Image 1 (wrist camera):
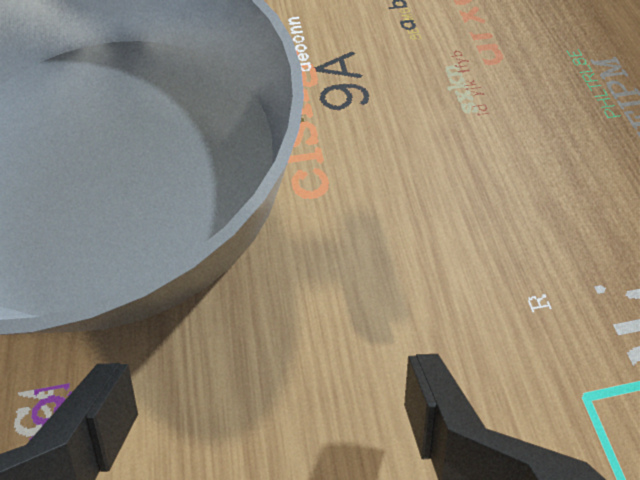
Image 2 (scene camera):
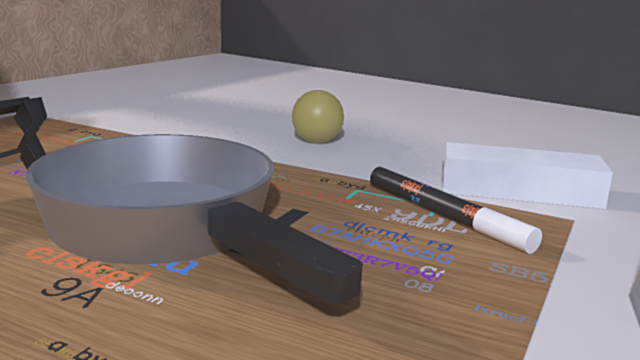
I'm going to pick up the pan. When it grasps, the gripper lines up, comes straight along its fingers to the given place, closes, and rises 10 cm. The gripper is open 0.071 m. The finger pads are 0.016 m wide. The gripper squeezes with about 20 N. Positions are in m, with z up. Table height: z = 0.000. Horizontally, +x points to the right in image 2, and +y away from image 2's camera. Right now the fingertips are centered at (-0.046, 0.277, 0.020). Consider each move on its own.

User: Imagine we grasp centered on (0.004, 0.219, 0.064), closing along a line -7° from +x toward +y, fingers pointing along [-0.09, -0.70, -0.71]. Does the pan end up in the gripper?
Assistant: No.

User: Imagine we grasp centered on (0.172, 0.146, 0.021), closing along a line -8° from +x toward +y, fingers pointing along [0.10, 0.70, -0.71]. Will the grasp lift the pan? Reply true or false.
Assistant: false

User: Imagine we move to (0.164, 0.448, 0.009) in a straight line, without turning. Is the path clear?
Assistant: No.
